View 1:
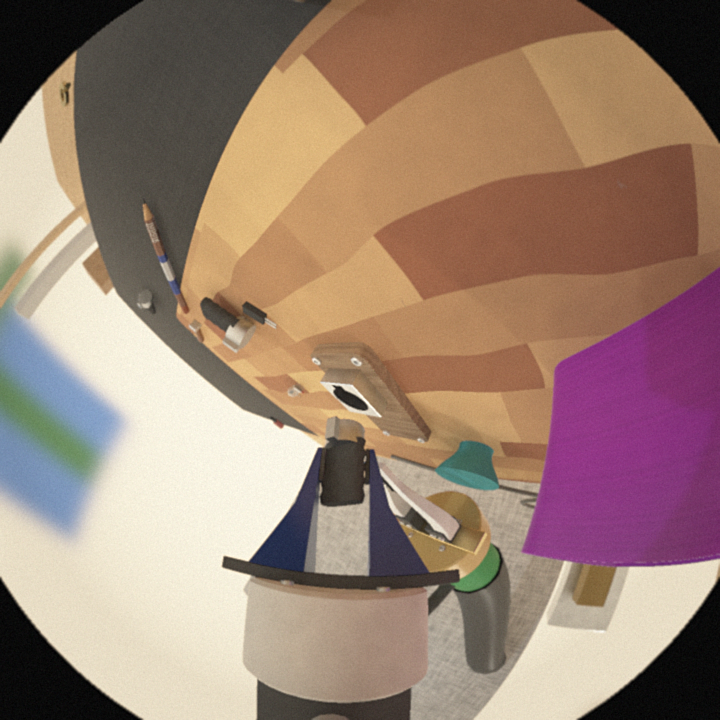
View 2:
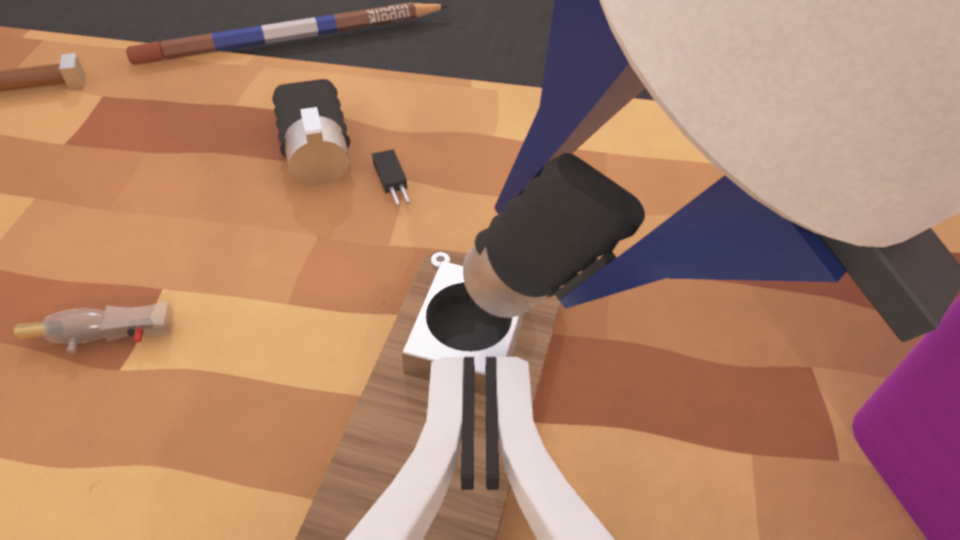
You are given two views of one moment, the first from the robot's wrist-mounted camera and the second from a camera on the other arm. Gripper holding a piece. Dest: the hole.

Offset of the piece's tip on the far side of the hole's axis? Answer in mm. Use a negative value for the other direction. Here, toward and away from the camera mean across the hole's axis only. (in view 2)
-2.1
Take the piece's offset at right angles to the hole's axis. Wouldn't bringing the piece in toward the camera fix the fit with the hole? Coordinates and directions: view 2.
No
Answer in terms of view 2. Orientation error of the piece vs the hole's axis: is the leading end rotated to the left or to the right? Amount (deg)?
left, 27.3°
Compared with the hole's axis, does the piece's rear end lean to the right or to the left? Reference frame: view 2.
right
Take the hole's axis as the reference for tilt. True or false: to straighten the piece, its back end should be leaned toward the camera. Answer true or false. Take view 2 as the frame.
false
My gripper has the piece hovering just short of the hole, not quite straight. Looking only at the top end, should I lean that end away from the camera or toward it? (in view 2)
Away from the camera.
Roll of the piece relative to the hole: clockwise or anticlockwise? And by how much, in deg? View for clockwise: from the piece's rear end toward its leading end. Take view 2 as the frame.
clockwise, 0.3°
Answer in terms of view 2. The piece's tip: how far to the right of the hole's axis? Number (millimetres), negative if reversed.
6.8
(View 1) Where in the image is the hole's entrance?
(350, 400)
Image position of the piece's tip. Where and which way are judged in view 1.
(345, 428)
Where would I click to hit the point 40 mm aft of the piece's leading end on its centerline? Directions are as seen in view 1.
(341, 499)
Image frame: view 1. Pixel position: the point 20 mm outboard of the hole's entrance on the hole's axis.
(334, 429)
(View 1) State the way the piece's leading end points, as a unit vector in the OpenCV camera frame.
[0.02, -0.69, 0.73]
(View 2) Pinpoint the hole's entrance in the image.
(468, 315)
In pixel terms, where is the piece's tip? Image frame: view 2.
(497, 281)
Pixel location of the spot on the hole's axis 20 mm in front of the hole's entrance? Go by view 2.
(470, 266)
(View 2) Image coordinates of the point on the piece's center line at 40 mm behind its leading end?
(595, 195)
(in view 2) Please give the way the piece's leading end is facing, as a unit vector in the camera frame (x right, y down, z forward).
[-0.48, 0.45, 0.75]
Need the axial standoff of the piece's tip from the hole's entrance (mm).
17.4 mm
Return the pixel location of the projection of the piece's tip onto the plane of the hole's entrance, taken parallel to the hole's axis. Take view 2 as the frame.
(493, 323)
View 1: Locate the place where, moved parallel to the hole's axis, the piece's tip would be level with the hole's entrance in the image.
(359, 402)
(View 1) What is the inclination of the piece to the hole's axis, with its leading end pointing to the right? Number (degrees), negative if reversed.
-19.9
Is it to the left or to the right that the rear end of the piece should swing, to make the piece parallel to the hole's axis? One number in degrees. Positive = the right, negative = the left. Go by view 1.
-19.9
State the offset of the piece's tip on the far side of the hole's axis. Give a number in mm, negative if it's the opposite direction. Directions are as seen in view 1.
-4.8
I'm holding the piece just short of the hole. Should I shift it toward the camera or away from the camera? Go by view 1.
I should shift it away from the camera.
